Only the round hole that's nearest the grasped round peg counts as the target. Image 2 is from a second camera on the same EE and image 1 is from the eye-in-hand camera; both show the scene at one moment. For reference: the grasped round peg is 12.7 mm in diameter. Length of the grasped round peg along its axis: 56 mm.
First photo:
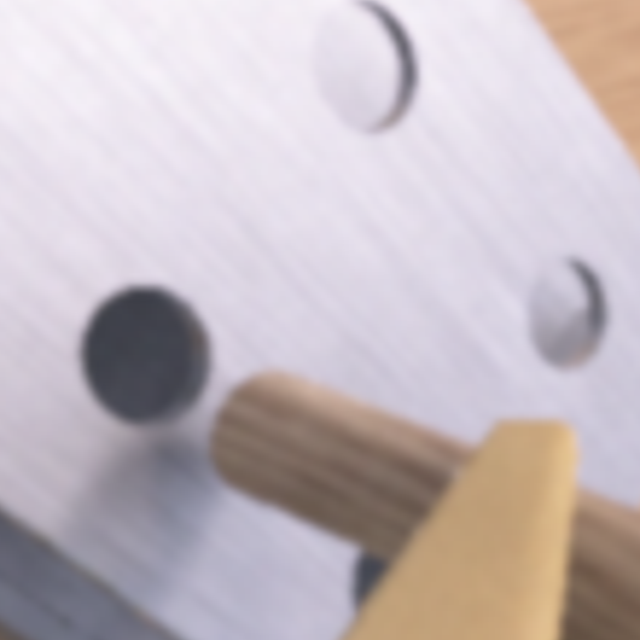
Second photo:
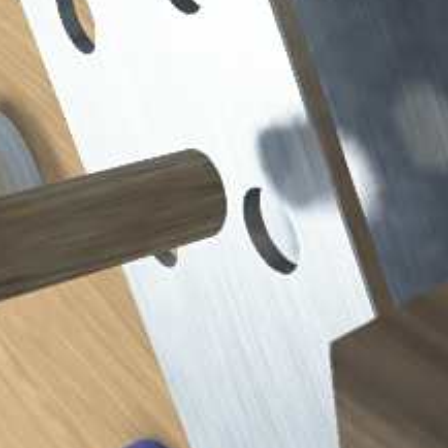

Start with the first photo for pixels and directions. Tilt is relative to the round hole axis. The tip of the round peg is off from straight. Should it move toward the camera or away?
away
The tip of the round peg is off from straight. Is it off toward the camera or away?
toward
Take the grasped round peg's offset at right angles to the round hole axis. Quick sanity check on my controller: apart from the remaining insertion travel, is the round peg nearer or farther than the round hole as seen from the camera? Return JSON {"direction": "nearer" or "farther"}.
{"direction": "farther"}
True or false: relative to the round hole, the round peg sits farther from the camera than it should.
True
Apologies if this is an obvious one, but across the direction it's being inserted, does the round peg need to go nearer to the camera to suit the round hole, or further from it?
nearer
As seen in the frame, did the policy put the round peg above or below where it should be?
Below
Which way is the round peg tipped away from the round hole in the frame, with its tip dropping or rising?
rising
